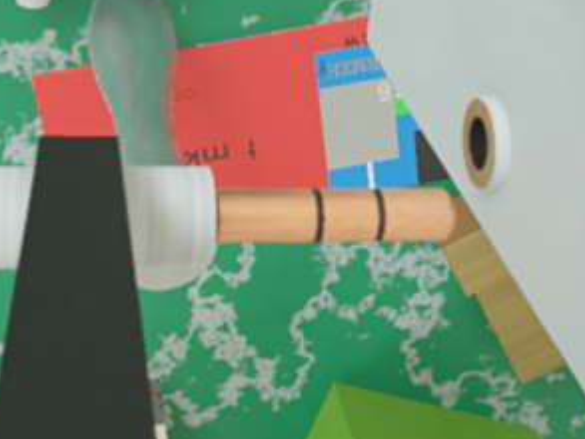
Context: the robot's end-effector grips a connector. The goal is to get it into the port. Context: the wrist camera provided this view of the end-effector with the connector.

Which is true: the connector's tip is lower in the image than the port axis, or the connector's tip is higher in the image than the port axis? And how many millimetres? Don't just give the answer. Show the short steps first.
Leading end at (449, 214), port at (478, 143)
Gap along the axis ≈ 4.9 mm
Pushed straight in, it lands at (487, 213)
Its miss has a component of 70.5 px toward the bottom of the picture
Scale that way ≈ 8.12 px/mm
Offset = 70.5 / 8.12 = 8.7 mm
Final answer: 8.7 mm lower

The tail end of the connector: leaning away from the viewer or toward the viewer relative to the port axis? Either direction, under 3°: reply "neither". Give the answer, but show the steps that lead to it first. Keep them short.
If it were straight, the connector would be seen about 71° from end-on
It's seen about 70° from end-on
Its tail end leans 71 - 70 = 1° toward the viewer, so its leading end points away from the viewer
Final answer: neither

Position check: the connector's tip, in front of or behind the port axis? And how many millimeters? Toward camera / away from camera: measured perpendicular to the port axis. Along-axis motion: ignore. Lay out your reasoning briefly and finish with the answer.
Leading end at (449, 214), port at (478, 143)
Gap along the axis ≈ 4.9 mm
Pushed straight in, it lands at (487, 213)
Its miss has a component of 5.1 px toward the viewer
Scale that way ≈ 2.93 px/mm
Offset = 5.1 / 2.93 = 1.7 mm
Final answer: 1.7 mm in front

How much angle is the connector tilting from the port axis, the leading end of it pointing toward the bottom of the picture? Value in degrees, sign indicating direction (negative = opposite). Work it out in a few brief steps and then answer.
Leading end at (449, 214)
50 mm back along its center line: (39, 217)
If it were straight, that would be at (39, 220)
The difference has a component of 3.2 px toward the top of the picture
At about 8.69 px/mm, that's 3.2 / 8.69 = 0.4 mm
Its tail end leans asin(0.4 / 50) = 0° that way
Final answer: 0
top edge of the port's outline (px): (477, 116)
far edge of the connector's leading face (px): (443, 213)
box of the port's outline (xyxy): [468, 116, 488, 170]
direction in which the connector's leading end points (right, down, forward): [0.99, 0.02, 0.14]
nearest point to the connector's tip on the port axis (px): (441, 143)
